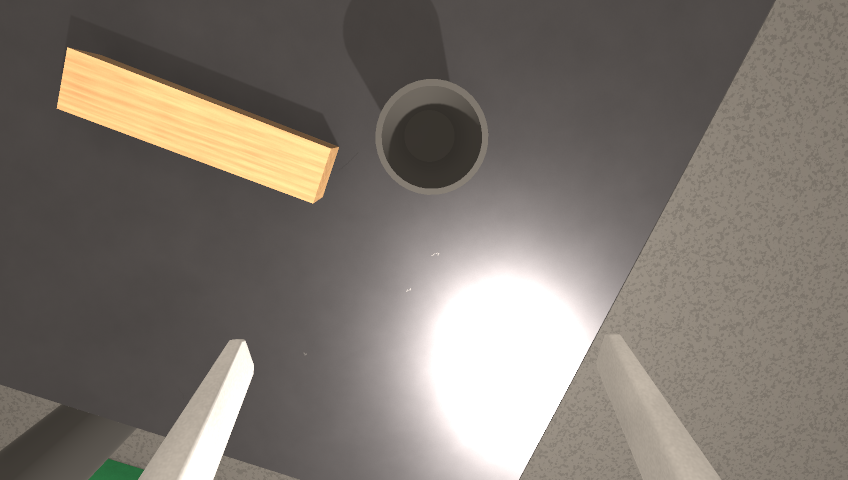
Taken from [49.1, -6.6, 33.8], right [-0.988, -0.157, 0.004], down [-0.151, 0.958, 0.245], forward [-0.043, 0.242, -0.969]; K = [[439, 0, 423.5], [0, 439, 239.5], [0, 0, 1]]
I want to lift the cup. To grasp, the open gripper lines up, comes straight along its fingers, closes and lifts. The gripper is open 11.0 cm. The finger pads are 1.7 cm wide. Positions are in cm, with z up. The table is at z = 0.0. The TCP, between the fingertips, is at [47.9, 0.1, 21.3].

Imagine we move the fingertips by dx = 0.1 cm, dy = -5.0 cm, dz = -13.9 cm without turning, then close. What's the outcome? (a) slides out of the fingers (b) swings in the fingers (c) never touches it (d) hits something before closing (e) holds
e

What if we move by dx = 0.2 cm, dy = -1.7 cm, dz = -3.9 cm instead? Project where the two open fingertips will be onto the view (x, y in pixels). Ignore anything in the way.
[286, 263] and [567, 259]

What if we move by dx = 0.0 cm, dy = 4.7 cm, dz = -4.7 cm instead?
[283, 395] and [531, 392]

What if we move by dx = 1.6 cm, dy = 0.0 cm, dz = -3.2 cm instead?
[239, 306] and [526, 302]

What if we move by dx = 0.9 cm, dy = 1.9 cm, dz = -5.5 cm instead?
[274, 327] and [521, 323]
